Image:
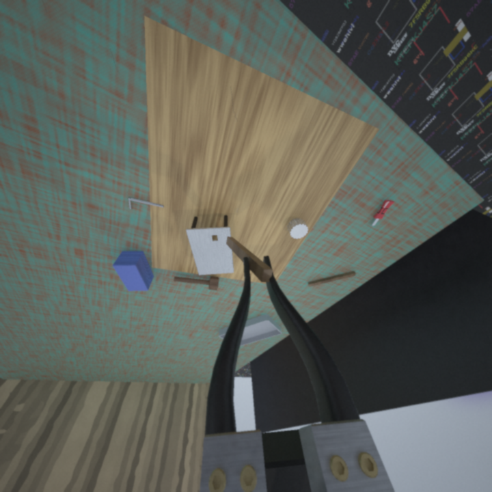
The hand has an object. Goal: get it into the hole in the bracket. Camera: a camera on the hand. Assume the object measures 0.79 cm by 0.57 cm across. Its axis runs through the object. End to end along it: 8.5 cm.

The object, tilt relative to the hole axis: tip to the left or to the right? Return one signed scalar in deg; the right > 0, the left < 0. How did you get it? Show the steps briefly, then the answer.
Tip at (229, 240)
50 mm back along its center line: (246, 256)
If it were straight, that would be at (229, 279)
The difference has a component of 14.3 px to the right
At about 1.28 px/mm, that's 14.3 / 1.28 = 11.2 mm
Its rear end leans asin(11.2 / 50) = 13° that way, so its tip points to the left
=> -13
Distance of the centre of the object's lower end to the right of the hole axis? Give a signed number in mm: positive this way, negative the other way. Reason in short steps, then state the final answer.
Tip at (229, 240), hole at (214, 238)
Gap along the axis ≈ 23.5 mm
Pushed straight in, it lands at (229, 227)
Its miss has a component of 13.9 px to the right
Scale that way ≈ 0.88 px/mm
Offset = 13.9 / 0.88 = 15.8 mm
=> 15.8
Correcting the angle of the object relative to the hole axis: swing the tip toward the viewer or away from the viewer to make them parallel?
toward
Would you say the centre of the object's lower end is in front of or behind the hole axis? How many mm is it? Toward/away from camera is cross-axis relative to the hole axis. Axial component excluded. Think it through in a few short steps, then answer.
Tip at (229, 240), hole at (214, 238)
Gap along the axis ≈ 23.5 mm
Pushed straight in, it lands at (229, 227)
Its miss has a component of 11.7 px toward the viewer
Scale that way ≈ 0.71 px/mm
Offset = 11.7 / 0.71 = 16.5 mm
=> 16.5 mm in front
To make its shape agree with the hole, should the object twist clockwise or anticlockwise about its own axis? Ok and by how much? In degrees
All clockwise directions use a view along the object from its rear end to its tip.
Hard to tell from this view: probably between 21° clockwise and 24° anticlockwise. A closer look or another angle would help.
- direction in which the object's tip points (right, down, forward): [-0.34, -0.27, 0.90]
